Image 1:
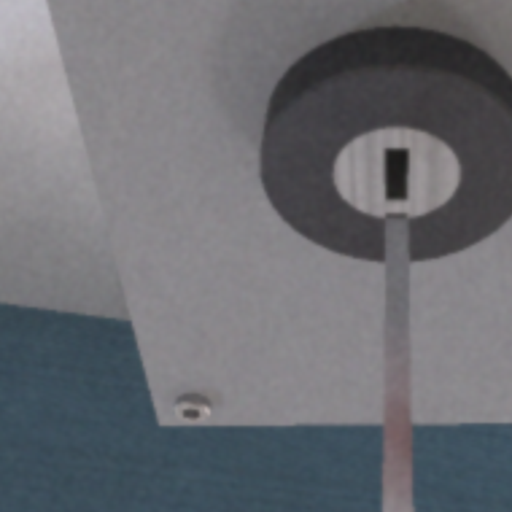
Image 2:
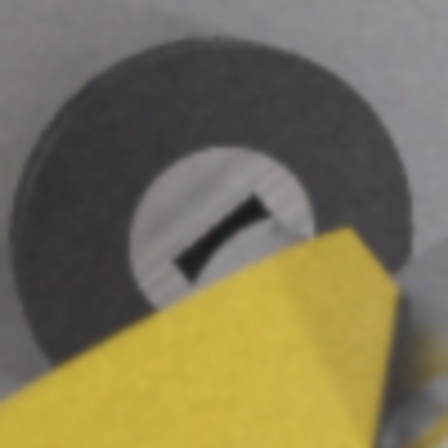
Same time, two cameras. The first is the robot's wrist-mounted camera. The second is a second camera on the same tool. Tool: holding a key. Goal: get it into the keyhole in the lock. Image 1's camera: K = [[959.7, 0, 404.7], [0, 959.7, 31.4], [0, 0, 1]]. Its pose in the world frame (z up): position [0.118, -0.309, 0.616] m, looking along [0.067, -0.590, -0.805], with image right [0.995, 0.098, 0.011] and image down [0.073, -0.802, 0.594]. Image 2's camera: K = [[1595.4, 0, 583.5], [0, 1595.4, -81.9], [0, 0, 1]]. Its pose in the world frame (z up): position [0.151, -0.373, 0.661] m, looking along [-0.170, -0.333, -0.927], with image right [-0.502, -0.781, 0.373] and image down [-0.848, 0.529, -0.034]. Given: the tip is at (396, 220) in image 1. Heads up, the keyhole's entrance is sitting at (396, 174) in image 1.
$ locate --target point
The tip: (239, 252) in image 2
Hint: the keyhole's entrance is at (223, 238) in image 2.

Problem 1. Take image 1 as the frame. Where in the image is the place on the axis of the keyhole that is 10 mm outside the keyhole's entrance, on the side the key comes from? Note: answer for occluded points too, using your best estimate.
(397, 250)
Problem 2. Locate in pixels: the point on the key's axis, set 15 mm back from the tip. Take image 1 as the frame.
(397, 353)
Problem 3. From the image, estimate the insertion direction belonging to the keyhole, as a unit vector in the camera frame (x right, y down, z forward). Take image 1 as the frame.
[-0.01, -0.59, 0.80]
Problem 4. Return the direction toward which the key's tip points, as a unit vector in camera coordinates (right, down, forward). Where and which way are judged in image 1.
[-0.01, -0.60, 0.80]
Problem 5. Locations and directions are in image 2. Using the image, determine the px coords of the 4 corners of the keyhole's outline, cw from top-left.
(170, 260), (254, 191), (275, 217), (192, 287)
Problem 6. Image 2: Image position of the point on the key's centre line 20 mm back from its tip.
(301, 308)
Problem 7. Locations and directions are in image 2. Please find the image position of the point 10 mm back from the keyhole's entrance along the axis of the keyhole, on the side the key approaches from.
(248, 262)
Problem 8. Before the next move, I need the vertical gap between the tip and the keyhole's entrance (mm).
6
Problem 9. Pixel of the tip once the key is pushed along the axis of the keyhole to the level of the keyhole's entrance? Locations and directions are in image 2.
(224, 238)
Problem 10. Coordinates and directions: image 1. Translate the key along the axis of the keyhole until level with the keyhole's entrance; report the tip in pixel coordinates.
(396, 175)
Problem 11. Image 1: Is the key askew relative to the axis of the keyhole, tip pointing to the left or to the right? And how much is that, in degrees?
0 degrees
